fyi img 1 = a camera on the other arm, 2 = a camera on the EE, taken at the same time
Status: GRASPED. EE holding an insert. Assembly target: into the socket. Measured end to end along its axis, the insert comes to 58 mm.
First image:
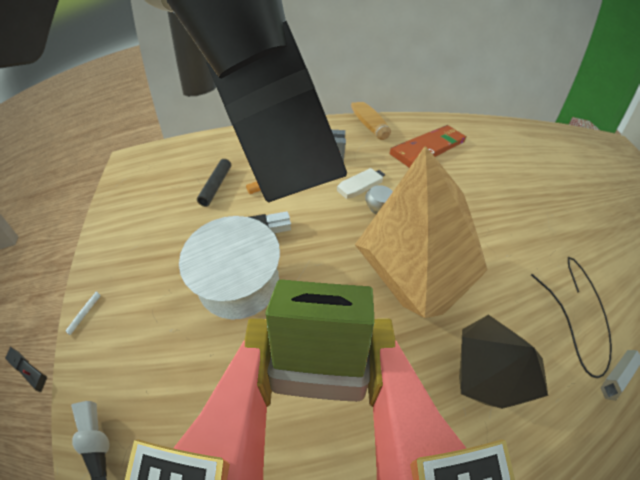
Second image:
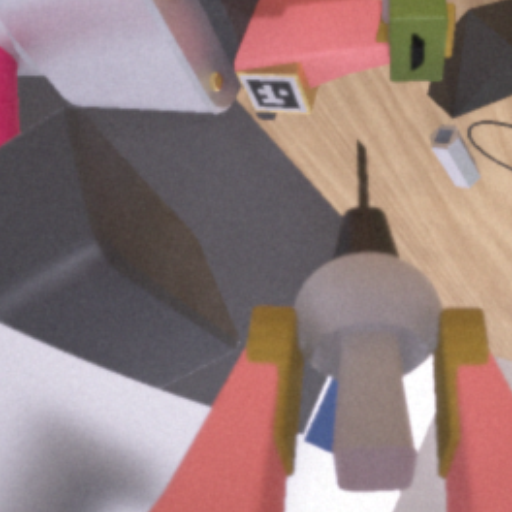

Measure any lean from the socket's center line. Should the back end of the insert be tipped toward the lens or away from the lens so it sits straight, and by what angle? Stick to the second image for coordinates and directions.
Away from the lens, 22°
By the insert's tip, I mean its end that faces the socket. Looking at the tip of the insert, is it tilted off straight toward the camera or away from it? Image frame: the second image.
Away
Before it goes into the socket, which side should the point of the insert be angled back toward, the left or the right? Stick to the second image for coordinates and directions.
It should be angled back toward the right.
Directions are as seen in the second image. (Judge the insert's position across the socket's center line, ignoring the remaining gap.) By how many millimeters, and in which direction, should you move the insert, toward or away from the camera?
1.4 mm away from the camera
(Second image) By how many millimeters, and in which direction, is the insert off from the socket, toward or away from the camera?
1.4 mm toward the camera
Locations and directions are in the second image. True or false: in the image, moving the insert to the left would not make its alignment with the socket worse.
False
